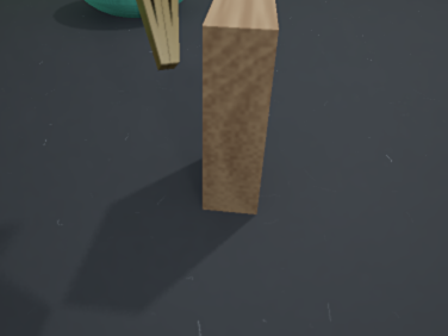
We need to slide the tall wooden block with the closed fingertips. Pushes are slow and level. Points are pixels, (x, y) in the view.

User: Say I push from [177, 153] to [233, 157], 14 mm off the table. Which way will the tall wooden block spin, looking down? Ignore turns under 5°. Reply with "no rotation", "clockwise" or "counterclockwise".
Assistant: clockwise
